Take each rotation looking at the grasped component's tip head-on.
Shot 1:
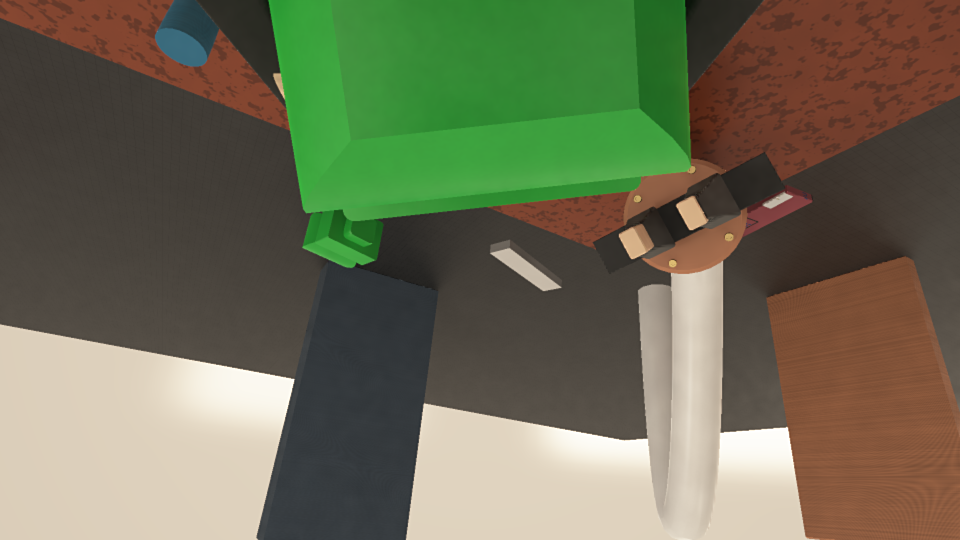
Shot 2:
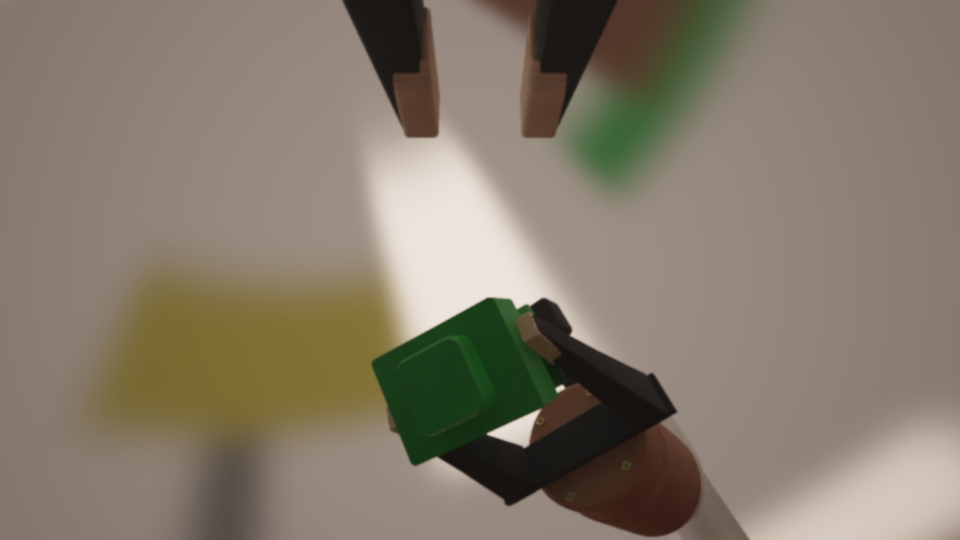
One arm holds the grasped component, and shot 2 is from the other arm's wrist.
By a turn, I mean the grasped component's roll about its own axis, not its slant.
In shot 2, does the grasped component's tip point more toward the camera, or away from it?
Toward
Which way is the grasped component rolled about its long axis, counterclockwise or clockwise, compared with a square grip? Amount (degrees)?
Clockwise, 6°
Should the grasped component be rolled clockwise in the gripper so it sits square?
No
